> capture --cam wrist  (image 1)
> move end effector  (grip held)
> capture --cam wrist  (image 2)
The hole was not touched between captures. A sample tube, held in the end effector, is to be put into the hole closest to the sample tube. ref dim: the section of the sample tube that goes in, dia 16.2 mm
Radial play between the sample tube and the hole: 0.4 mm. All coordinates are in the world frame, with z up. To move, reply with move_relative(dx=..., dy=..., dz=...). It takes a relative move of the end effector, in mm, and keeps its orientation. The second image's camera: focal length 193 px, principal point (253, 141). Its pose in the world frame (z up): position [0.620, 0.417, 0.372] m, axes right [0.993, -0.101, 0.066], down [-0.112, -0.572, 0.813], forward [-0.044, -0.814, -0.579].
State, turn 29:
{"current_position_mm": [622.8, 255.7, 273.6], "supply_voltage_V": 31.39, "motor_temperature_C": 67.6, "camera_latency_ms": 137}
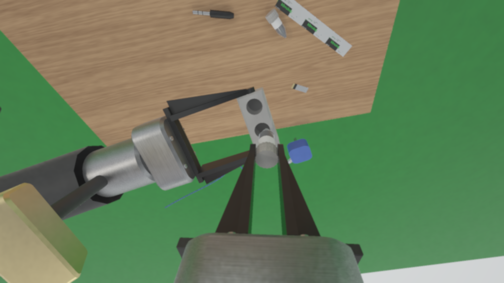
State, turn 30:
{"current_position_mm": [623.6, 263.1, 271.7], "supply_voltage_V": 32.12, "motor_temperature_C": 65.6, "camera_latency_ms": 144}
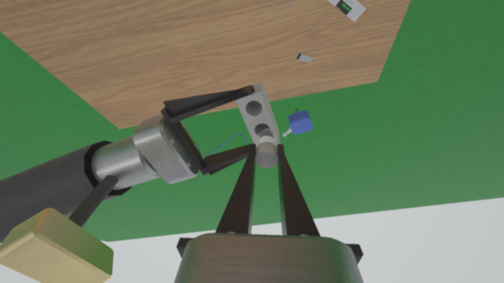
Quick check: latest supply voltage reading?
32.12 V
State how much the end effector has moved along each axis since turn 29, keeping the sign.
[0.8, 7.4, -1.9]
